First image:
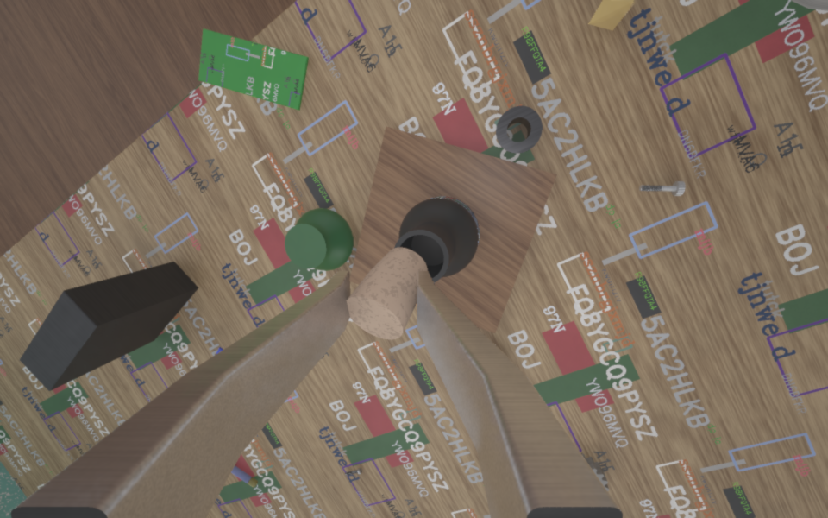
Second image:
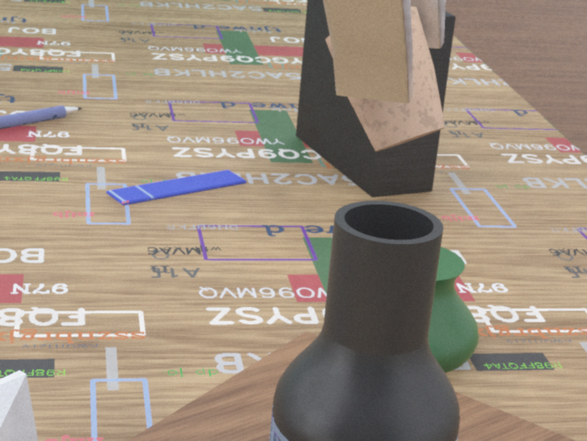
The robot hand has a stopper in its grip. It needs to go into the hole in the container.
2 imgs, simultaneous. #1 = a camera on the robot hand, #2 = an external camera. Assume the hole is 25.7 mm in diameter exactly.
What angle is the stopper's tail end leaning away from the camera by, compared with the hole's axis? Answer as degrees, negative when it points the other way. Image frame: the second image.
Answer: 20.6

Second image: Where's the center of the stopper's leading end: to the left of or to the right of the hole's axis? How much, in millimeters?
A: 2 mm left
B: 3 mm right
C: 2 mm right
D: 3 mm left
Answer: B

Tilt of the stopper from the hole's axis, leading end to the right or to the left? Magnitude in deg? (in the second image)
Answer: 25.7° right
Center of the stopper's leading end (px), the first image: (407, 263)
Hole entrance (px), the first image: (420, 258)
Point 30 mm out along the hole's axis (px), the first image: (407, 272)
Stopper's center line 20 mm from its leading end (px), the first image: (388, 294)
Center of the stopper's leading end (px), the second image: (410, 139)
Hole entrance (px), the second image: (388, 221)
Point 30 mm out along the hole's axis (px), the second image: (401, 121)
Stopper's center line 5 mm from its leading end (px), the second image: (404, 122)
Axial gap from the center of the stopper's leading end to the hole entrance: 25 mm
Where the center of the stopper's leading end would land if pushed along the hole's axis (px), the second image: (399, 222)
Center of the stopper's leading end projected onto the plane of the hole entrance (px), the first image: (418, 252)
